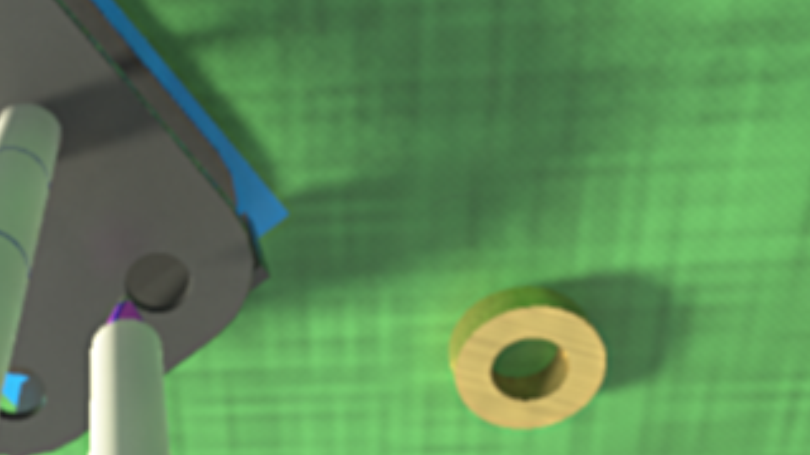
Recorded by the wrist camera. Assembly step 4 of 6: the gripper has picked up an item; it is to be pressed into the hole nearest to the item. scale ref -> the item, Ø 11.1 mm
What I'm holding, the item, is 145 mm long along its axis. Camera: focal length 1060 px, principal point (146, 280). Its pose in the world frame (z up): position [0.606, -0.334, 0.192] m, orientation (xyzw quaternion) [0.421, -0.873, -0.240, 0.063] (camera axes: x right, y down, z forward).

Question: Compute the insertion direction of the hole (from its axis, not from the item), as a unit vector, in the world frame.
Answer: [0.00, 0.14, -0.99]

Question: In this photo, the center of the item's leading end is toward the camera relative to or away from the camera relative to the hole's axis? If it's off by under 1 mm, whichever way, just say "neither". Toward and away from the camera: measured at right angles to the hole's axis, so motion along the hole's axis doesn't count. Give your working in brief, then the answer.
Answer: Leading end at (125, 297), hole at (158, 283)
Gap along the axis ≈ 5.6 mm
Pushed straight in, it lands at (125, 284)
Its miss has a component of 0.7 px away from the camera
Scale that way ≈ 5.02 px/mm
Offset = 0.7 / 5.02 = 0.1 mm
Answer: neither

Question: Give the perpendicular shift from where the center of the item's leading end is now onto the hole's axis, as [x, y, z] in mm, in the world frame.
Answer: [-3.6, -4.7, -0.6]

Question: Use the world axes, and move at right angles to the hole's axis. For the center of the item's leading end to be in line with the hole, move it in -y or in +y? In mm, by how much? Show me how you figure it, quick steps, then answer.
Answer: Move right ≈ 5.9 mm, along [-0.62, -0.77, -0.11]
Move away from the camera ≈ -0.1 mm, along [-0.78, 0.62, 0.09]
y: 5.9 × -0.77 + -0.1 × 0.62 = -4.6 mm
Answer: 4.6 mm -y

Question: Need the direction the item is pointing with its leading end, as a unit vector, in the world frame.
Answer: [0.06, 0.11, -0.99]

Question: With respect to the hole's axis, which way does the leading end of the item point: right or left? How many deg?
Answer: 1° left

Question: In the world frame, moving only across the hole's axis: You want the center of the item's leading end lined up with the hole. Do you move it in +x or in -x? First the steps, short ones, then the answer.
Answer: Move right ≈ 5.9 mm, along [-0.62, -0.77, -0.11]
Move away from the camera ≈ -0.1 mm, along [-0.78, 0.62, 0.09]
x: 5.9 × -0.62 + -0.1 × -0.78 = -3.6 mm
Answer: -x

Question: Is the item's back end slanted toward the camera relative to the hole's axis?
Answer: no

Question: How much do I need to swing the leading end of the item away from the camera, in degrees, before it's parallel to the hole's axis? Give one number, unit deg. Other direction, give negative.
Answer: 4

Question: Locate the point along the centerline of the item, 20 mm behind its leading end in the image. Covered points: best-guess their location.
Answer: (127, 355)

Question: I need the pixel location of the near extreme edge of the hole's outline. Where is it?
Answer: (157, 252)

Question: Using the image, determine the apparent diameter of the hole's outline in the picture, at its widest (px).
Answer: 67

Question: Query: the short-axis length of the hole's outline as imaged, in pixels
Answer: 61

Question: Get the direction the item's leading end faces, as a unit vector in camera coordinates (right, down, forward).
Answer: [-0.03, -0.46, 0.89]

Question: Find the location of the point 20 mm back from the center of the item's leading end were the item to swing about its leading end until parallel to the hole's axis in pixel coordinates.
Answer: (124, 348)
